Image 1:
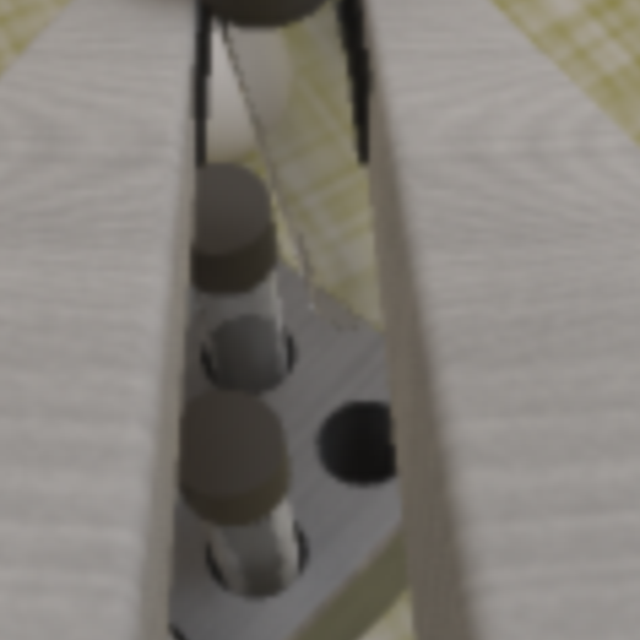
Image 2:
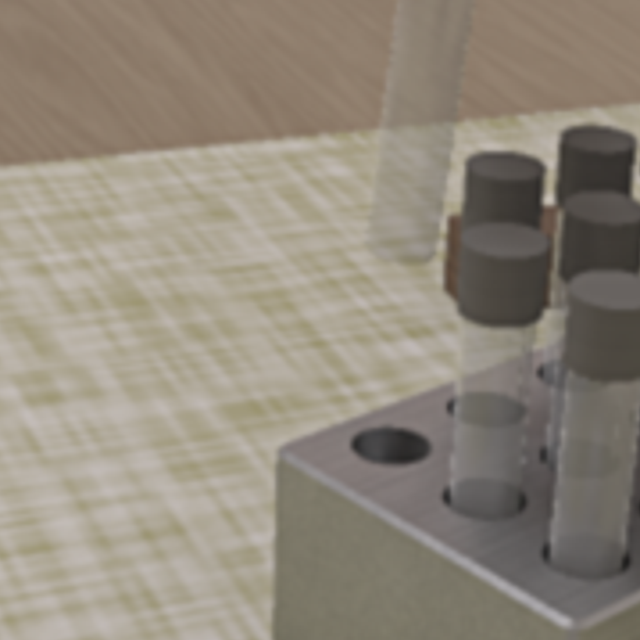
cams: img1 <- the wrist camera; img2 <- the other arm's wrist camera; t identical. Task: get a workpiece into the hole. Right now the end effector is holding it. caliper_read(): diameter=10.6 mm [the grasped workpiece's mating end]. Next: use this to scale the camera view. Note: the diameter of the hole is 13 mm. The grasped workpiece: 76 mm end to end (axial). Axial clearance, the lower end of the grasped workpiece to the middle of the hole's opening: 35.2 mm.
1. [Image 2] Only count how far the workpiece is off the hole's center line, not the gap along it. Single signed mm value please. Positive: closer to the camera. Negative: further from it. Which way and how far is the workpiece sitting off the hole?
6

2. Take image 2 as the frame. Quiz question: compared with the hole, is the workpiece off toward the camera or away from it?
Toward it

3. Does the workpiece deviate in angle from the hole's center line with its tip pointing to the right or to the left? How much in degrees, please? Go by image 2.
5.0 degrees left

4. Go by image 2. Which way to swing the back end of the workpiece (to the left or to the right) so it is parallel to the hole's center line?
left

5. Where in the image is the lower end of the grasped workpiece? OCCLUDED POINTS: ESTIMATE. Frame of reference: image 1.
(356, 292)

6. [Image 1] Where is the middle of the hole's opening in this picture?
(365, 443)

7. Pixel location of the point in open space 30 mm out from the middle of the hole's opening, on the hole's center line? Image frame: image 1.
(359, 354)

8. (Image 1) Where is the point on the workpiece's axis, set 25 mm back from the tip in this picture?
(329, 194)

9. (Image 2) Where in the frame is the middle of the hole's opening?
(391, 446)

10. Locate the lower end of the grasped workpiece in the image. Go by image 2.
(399, 252)

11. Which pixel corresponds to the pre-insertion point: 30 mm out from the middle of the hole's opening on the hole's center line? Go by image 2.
(400, 269)

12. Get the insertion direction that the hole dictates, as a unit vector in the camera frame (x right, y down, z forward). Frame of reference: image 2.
[-0.06, 0.87, 0.49]

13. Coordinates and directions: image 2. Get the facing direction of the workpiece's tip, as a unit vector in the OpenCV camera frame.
[-0.15, 0.88, 0.45]

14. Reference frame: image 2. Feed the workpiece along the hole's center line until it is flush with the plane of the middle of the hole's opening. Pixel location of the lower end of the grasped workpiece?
(388, 463)

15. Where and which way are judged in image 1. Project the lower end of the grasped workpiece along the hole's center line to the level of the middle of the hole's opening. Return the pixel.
(363, 405)

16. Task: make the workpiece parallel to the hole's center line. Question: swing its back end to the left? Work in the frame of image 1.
no

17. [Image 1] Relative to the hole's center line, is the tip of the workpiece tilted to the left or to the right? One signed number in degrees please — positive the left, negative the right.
-4.9
